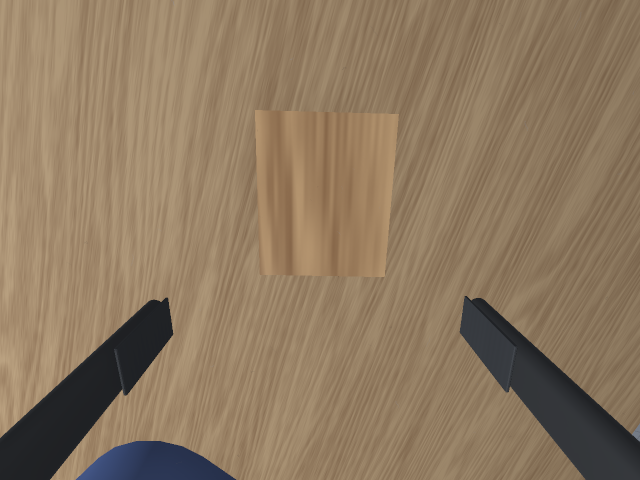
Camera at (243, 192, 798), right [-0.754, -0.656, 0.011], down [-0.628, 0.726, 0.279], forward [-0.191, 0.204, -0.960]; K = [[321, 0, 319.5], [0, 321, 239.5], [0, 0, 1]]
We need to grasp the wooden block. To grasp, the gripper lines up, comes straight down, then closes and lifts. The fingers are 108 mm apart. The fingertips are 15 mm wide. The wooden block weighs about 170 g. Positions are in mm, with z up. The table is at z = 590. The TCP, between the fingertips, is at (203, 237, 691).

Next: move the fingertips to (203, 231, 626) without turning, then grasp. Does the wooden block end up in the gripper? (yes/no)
yes

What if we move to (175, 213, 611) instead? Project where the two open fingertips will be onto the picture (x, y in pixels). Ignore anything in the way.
(290, 250) and (466, 249)

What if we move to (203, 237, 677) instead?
(185, 299) and (447, 297)

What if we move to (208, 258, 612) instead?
(201, 270) and (376, 269)

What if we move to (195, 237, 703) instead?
(176, 348) and (493, 346)
